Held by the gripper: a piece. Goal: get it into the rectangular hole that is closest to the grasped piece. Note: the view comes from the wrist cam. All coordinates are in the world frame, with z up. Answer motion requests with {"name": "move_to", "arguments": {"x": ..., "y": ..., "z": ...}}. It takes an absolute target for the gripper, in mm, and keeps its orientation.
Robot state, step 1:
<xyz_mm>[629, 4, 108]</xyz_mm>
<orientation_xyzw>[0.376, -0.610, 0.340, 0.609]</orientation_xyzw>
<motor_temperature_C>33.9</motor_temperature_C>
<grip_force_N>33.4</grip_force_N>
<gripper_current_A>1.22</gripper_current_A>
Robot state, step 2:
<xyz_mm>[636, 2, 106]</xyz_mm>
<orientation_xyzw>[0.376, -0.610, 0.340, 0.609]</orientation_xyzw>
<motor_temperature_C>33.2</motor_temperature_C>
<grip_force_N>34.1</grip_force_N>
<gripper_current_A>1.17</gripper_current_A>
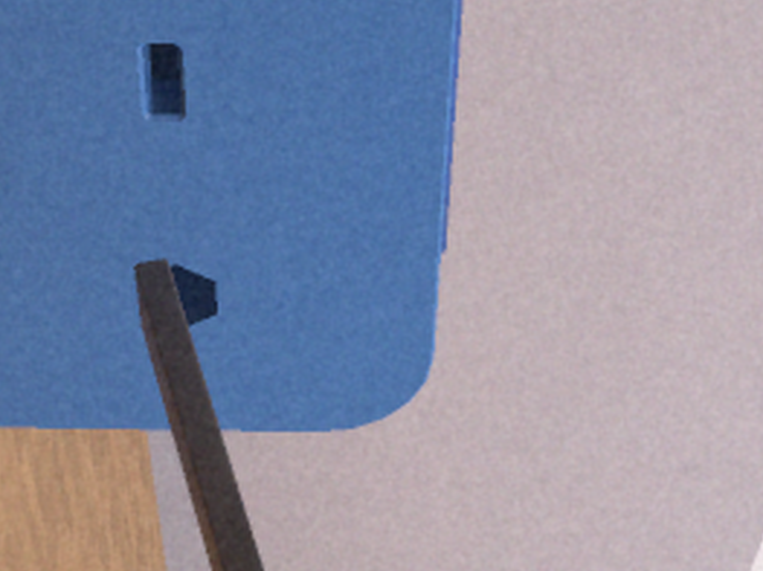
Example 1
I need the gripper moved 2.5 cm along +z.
{"name": "move_to", "arguments": {"x": 636, "y": 2, "z": 131}}
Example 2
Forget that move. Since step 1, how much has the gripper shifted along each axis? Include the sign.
[7, -2, -2]
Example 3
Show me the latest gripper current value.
1.17 A
